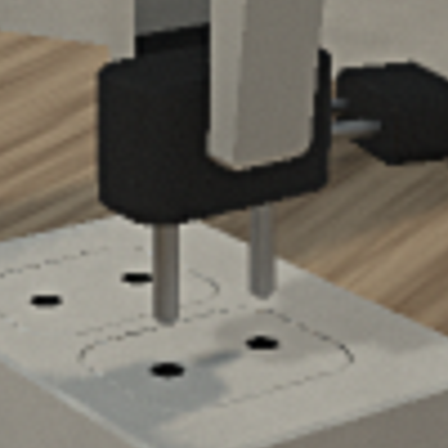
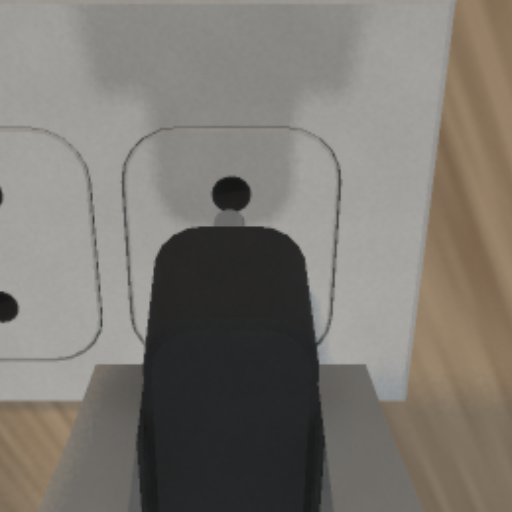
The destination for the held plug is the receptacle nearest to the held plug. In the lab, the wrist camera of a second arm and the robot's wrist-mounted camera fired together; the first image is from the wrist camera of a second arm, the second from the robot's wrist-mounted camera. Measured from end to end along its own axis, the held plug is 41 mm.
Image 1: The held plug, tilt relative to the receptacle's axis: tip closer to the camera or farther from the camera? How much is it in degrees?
0°
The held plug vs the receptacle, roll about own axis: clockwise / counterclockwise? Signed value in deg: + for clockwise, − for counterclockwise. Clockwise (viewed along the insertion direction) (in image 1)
0
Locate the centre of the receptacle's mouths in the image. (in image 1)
(215,356)
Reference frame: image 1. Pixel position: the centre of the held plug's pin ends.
(213,306)
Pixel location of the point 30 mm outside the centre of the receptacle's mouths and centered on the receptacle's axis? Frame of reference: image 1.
(216,179)
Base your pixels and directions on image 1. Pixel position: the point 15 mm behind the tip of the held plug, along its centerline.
(214,217)
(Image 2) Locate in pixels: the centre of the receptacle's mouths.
(231,252)
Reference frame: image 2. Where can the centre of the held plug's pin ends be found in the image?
(229,282)
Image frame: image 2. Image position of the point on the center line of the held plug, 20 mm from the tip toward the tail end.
(230,360)
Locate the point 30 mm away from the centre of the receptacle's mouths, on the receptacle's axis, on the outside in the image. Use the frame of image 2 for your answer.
(231,365)
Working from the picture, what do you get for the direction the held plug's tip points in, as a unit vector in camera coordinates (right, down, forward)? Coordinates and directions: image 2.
[-0.01, -0.59, 0.81]
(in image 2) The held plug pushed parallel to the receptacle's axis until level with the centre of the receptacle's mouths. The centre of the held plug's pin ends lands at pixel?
(229,253)
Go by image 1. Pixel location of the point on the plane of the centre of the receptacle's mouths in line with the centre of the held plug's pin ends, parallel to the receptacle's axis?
(213,356)
